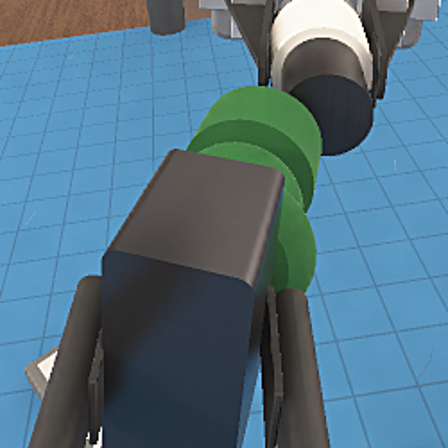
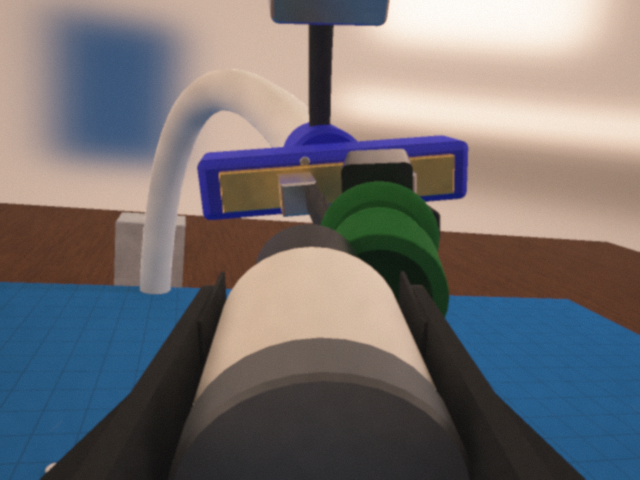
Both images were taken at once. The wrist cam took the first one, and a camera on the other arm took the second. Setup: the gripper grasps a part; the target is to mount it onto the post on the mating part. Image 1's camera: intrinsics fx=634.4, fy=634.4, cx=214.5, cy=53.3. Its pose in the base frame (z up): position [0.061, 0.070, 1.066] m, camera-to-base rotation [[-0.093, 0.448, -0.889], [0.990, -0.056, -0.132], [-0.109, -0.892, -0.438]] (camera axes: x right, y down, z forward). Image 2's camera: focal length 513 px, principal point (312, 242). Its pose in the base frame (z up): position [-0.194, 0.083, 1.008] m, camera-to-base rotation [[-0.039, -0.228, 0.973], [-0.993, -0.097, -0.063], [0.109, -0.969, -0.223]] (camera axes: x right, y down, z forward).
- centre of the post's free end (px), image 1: (326, 116)
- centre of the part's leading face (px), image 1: (261, 140)
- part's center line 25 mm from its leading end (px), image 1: (241, 192)
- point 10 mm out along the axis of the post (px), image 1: (329, 135)
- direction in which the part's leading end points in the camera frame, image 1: [0.24, -0.35, 0.90]
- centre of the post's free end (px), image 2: (307, 275)
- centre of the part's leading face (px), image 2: (379, 299)
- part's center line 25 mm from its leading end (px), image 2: (378, 261)
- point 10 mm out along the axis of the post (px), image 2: (307, 260)
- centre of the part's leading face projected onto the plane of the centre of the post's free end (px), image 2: (381, 303)
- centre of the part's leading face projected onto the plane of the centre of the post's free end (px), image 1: (261, 136)

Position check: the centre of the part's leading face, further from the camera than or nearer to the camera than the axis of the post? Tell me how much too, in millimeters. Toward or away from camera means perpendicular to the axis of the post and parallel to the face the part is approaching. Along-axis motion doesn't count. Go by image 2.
10.7 mm further

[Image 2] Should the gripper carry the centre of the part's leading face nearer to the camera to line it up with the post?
yes

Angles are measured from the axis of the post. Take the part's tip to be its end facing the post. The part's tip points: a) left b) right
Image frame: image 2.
a

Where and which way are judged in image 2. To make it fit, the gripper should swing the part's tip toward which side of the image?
Right

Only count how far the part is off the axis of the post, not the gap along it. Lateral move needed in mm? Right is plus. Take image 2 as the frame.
-14.9 mm
